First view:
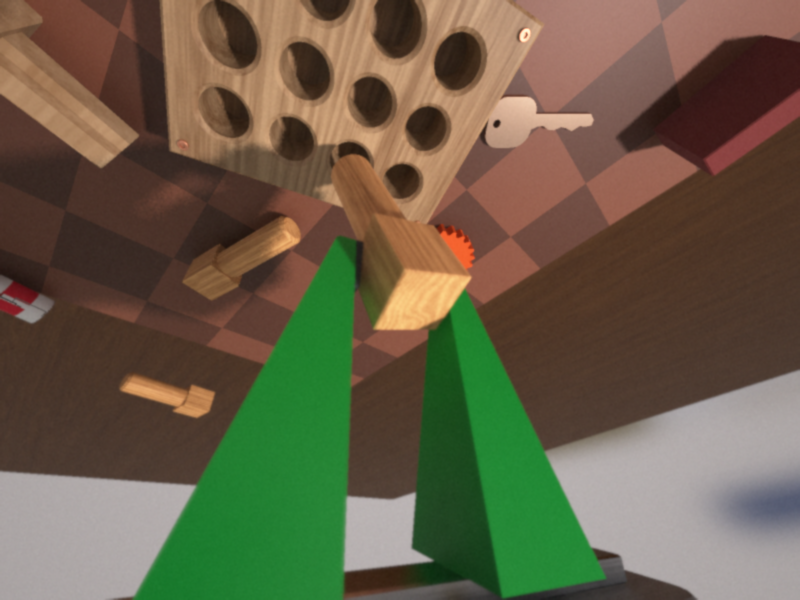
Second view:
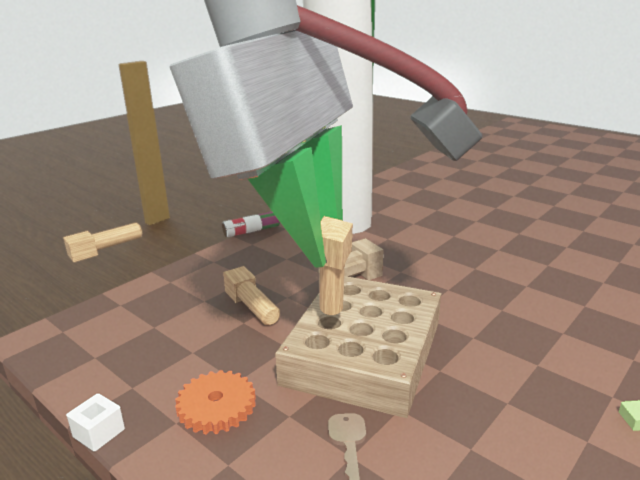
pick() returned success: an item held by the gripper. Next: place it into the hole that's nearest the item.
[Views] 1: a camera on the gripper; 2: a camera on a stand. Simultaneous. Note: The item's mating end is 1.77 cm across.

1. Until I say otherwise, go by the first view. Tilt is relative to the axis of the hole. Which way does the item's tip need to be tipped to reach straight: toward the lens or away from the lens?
Toward the lens, by 2°.
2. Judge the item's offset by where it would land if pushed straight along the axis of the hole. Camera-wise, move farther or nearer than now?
Farther
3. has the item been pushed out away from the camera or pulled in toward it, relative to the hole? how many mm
pulled in toward the camera, 1.5 mm
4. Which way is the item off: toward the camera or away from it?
Toward the camera, 1.5 mm.
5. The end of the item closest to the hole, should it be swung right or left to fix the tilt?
It should be swung right.
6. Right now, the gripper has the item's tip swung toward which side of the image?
Left
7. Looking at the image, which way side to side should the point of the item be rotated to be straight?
Right
